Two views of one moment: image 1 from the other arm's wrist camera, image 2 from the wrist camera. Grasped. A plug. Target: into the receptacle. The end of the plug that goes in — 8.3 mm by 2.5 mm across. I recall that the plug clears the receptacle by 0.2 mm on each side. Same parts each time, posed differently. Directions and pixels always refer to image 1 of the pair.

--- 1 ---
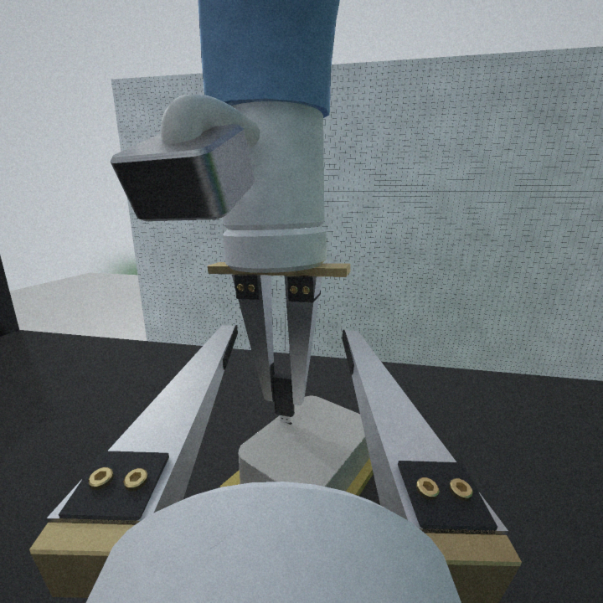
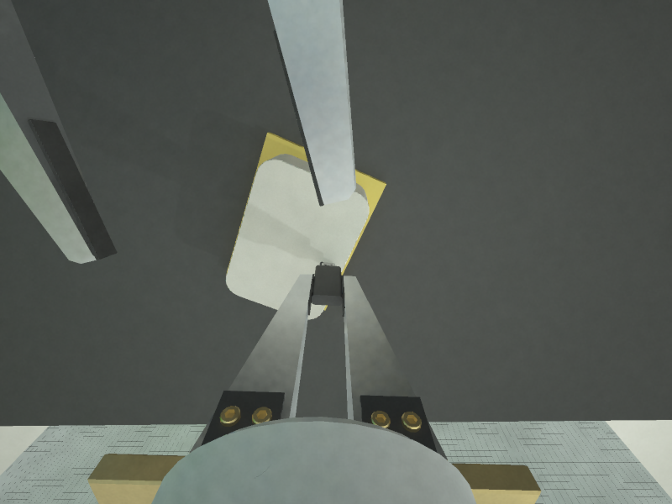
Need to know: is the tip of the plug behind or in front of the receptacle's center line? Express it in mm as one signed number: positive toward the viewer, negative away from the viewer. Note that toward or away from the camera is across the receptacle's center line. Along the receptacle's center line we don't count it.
+1

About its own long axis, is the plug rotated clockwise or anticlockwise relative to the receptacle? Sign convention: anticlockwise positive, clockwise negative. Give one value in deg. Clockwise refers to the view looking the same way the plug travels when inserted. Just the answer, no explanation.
+19

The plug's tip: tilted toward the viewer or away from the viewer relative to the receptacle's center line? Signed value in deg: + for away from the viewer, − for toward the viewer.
-1

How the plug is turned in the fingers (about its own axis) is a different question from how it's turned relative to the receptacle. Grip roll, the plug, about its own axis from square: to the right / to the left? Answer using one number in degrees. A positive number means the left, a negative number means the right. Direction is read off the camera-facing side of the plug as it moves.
+1

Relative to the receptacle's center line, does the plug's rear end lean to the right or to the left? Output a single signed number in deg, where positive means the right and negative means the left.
-2
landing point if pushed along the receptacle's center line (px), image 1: (285, 422)

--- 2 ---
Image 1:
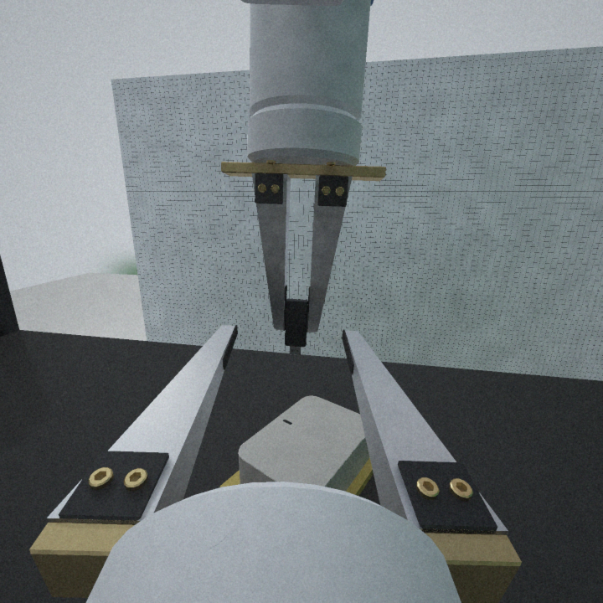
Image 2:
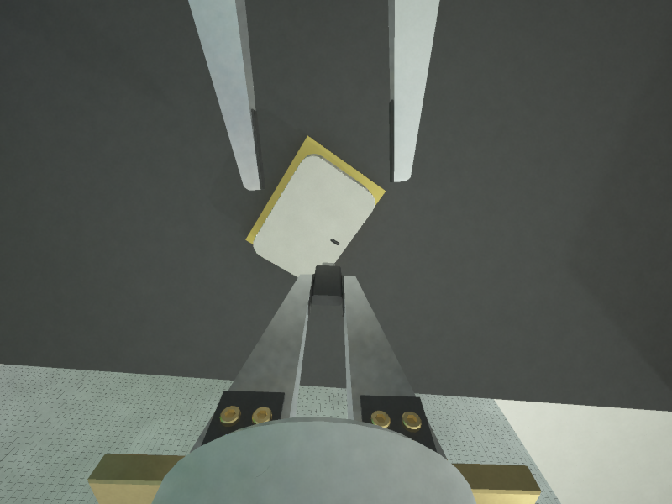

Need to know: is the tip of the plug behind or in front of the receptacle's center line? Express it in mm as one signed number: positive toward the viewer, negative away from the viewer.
+8

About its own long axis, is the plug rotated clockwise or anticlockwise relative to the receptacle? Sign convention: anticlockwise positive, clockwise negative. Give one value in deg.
+31

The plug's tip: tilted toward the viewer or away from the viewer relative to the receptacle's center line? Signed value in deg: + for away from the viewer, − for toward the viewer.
-2

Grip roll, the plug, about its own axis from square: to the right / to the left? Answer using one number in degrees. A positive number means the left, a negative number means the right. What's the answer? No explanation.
0

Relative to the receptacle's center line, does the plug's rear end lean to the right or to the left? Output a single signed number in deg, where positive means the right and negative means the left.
+2
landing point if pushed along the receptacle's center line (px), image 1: (294, 428)

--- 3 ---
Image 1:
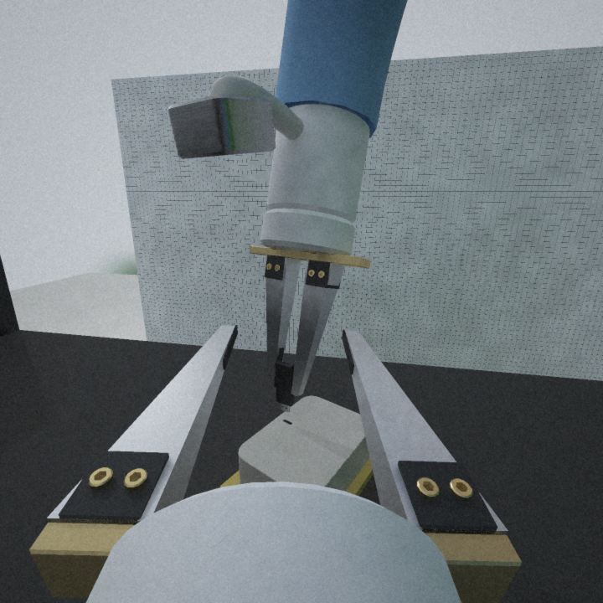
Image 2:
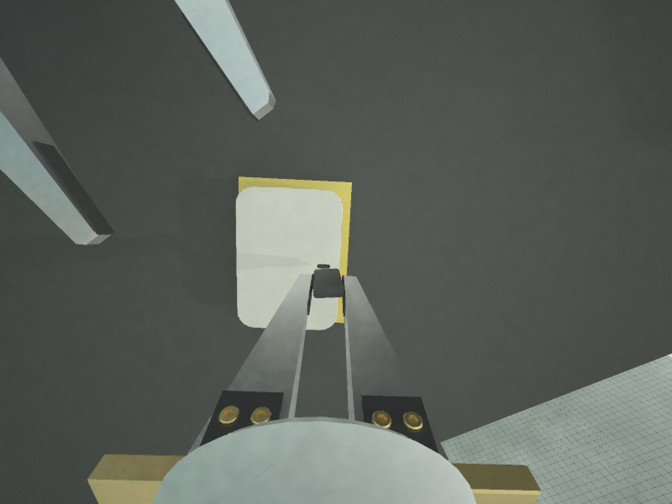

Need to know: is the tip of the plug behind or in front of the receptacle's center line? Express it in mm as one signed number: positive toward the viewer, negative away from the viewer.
-1

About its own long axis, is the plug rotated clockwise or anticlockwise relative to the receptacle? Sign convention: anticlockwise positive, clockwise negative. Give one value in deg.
+4

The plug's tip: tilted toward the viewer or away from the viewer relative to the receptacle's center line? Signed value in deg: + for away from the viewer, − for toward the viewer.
-3

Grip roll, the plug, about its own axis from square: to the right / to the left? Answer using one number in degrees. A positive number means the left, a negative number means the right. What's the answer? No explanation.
-4

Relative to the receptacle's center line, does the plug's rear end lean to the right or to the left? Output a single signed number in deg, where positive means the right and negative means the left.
-1
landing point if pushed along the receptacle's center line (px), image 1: (285, 420)

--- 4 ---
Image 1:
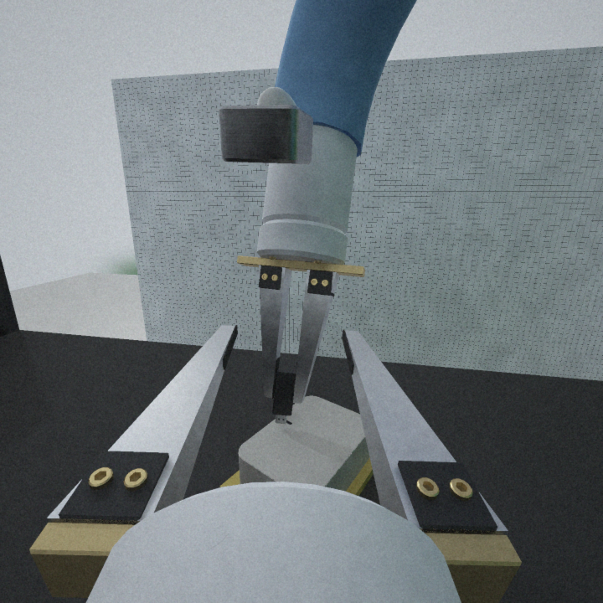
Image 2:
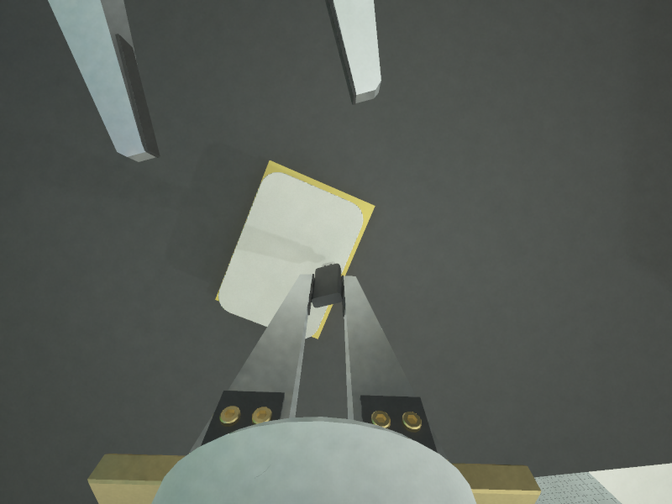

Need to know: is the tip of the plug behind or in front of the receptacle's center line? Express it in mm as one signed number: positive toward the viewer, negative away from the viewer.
+6

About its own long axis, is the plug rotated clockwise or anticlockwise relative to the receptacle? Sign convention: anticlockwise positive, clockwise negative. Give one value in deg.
+39

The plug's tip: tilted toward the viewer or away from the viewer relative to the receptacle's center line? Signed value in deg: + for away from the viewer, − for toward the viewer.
-16

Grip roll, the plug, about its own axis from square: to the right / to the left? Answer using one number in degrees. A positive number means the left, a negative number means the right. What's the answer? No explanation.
-18

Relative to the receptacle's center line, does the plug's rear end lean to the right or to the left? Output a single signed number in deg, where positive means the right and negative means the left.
+7
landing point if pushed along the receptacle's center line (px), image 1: (280, 427)

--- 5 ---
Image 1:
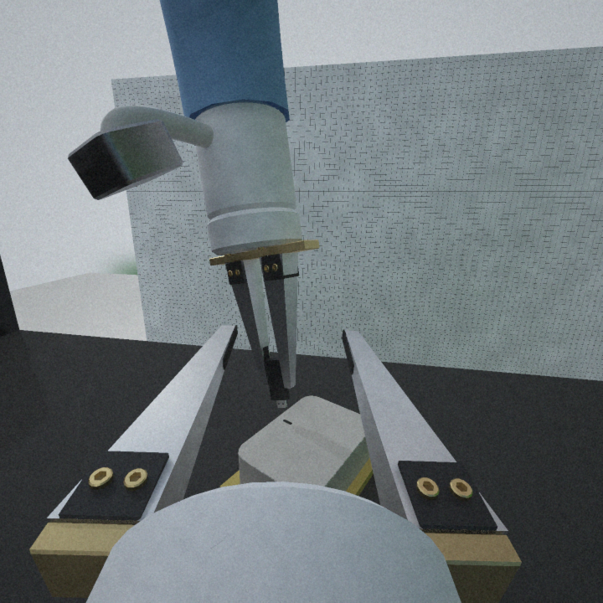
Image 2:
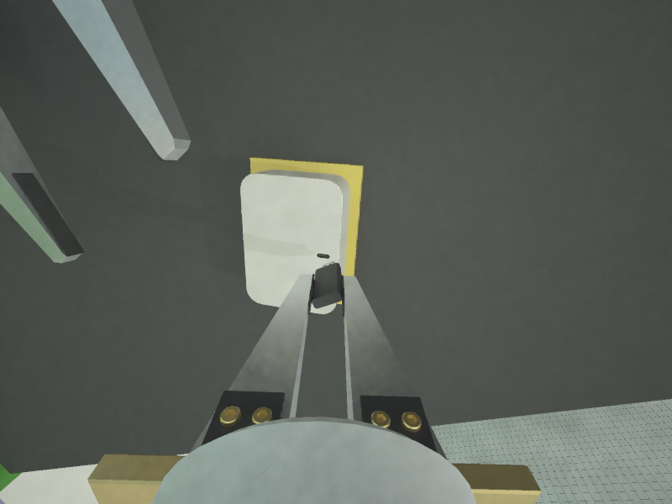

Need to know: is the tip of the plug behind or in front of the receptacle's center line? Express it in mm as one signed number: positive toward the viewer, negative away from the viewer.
-4

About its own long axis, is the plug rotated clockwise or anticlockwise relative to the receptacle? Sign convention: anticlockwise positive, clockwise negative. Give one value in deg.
+24

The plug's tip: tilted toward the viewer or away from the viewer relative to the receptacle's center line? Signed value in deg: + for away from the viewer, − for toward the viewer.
-10

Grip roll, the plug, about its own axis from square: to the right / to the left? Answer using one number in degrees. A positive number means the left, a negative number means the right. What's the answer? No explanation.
-24

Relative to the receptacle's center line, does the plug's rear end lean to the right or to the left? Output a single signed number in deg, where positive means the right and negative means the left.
-8
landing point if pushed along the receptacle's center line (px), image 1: (282, 418)
